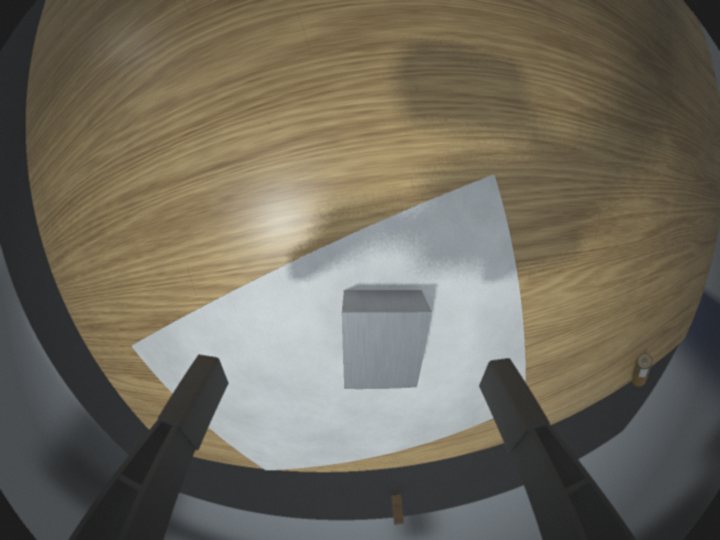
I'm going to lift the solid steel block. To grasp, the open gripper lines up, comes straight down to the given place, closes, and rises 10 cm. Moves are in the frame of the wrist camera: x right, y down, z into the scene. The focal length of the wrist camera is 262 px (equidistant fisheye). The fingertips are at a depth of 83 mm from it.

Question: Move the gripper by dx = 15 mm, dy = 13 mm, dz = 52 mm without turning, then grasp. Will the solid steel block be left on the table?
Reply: Yes.

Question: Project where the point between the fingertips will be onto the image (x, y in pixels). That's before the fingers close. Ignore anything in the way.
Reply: (384, 363)

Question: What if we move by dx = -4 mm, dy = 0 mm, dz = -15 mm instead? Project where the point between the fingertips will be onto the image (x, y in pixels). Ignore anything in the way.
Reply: (337, 401)

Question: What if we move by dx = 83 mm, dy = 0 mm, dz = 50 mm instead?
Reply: (501, 334)

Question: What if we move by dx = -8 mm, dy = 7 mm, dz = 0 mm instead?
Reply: (331, 399)

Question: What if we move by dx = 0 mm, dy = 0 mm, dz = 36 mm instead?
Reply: (355, 349)

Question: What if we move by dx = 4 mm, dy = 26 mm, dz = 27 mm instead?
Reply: (363, 406)

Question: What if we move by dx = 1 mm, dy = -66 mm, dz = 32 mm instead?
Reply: (358, 204)

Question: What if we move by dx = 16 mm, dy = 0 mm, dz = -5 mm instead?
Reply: (402, 386)
